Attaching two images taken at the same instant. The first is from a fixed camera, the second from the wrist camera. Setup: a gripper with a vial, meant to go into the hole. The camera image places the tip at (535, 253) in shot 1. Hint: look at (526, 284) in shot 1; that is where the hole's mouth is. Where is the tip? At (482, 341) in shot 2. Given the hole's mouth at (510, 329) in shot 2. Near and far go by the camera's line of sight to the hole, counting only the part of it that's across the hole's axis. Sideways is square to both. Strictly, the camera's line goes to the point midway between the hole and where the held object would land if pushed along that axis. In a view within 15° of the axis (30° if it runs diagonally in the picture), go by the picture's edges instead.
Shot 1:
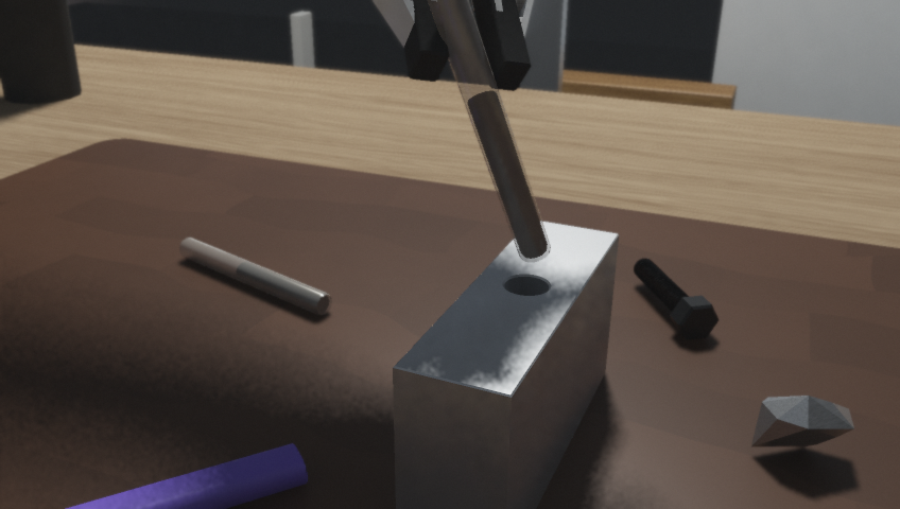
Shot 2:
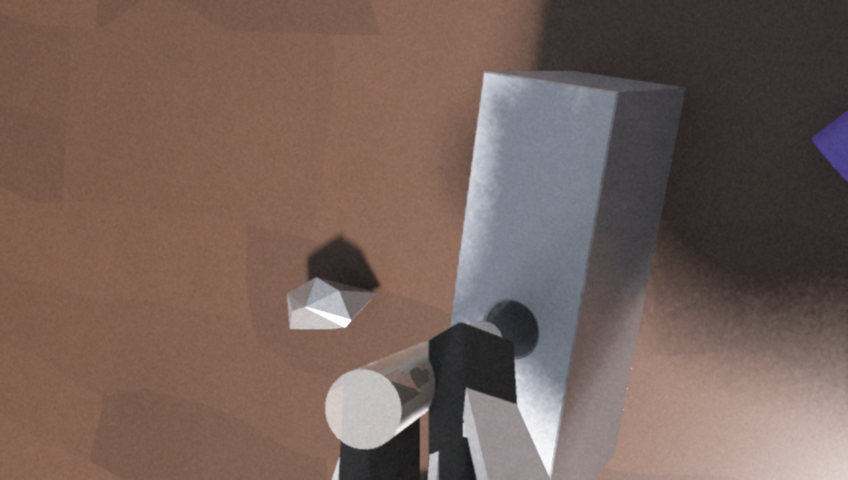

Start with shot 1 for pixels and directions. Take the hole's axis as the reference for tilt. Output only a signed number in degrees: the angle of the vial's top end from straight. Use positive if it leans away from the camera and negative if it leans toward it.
-10

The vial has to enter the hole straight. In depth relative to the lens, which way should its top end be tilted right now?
Away from the lens
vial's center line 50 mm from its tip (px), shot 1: (471, 67)
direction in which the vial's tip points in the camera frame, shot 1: [0.33, 0.80, 0.50]
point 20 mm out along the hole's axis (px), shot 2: (461, 358)
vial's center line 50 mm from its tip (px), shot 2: (421, 376)
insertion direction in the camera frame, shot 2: [0.51, -0.16, 0.85]
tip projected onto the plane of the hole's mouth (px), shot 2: (502, 330)
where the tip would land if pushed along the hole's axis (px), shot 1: (534, 284)
